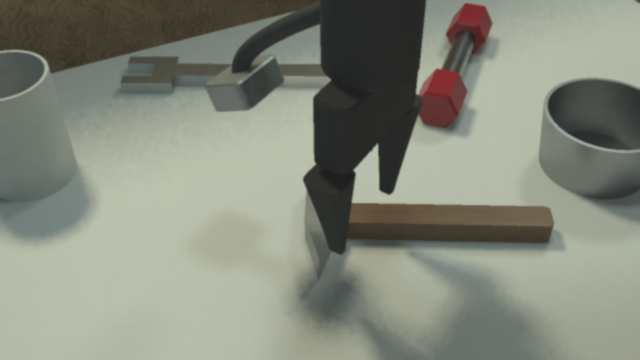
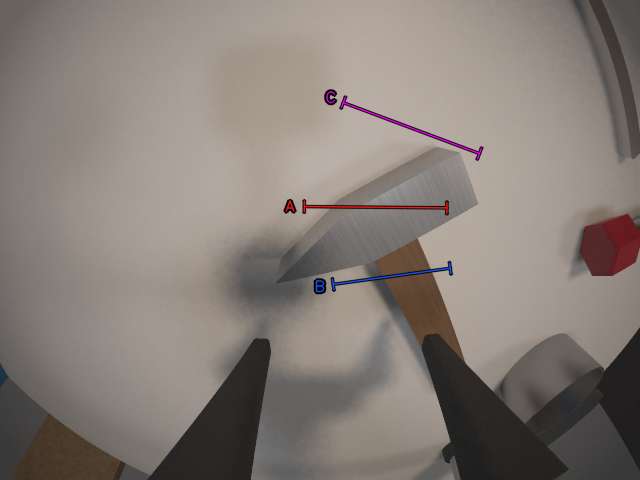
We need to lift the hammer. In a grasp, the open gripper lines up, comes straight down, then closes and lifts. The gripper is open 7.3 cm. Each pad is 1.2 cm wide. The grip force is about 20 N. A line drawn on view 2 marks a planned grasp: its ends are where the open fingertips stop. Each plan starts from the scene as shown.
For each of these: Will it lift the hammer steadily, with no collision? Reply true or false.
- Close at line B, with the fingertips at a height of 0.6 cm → false
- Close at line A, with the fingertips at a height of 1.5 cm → false
